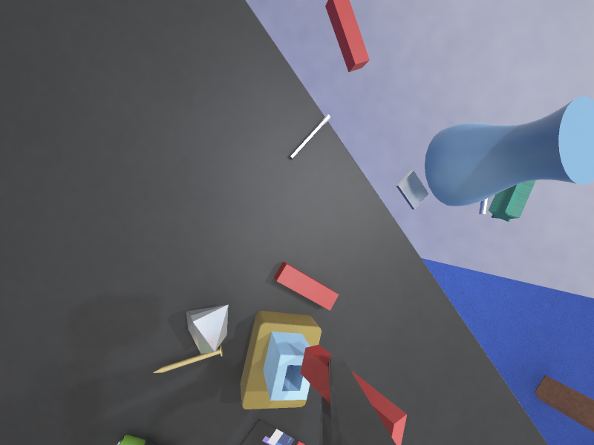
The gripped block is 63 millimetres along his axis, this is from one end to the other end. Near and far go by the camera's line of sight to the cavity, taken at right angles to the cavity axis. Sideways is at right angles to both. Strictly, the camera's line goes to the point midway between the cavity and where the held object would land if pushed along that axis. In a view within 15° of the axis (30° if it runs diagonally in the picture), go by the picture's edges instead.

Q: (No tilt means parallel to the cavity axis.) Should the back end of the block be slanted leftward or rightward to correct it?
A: It should be slanted leftward.

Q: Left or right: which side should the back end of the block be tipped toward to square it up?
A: Left

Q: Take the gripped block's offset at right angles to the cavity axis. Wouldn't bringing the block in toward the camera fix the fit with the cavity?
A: No

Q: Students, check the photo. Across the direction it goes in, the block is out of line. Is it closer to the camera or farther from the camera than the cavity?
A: Closer

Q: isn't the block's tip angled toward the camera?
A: yes

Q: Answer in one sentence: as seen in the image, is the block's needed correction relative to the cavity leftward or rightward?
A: Its needed correction is leftward.
